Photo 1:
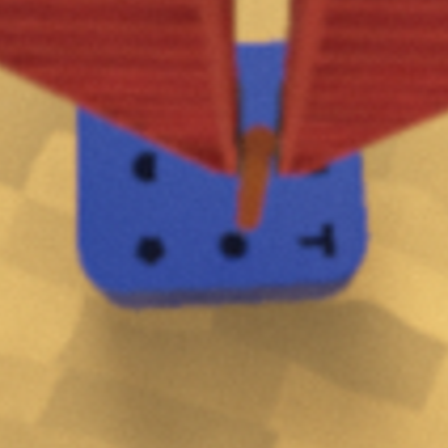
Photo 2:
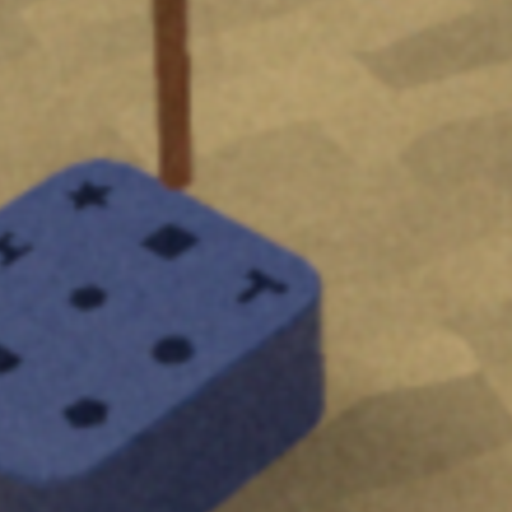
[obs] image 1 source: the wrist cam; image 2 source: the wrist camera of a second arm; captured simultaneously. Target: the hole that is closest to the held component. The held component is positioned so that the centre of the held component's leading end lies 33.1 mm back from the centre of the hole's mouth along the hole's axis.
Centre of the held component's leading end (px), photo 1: (247, 218)
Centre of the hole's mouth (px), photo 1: (233, 245)
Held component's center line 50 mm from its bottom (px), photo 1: (255, 167)
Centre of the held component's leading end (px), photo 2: (176, 180)
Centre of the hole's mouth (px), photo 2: (173, 349)
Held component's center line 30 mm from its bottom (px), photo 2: (170, 14)
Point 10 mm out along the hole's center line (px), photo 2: (169, 303)
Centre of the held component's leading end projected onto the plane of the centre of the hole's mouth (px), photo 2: (190, 339)
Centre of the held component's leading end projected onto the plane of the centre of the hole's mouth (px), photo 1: (248, 246)
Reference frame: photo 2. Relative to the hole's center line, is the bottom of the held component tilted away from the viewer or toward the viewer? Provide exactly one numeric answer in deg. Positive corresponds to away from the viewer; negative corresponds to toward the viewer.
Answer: 0
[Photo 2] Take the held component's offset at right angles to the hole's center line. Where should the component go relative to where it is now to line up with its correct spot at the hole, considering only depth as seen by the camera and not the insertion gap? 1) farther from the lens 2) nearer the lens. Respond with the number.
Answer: 2
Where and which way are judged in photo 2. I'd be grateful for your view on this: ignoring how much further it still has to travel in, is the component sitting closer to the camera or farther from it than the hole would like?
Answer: farther
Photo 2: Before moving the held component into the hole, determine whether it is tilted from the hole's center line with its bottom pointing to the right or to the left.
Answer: Left
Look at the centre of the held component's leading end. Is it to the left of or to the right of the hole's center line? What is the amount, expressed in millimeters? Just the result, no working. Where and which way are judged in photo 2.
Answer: Right, 3 mm
